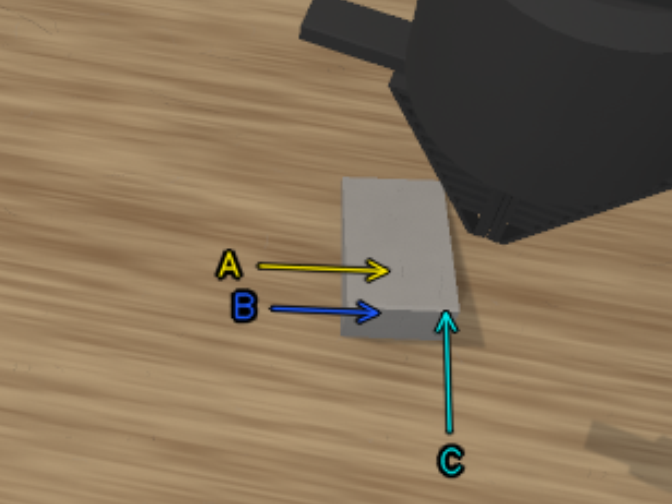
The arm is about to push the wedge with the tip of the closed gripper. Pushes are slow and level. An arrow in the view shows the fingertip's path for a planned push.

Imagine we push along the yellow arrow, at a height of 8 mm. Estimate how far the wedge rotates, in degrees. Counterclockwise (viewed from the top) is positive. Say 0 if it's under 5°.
0
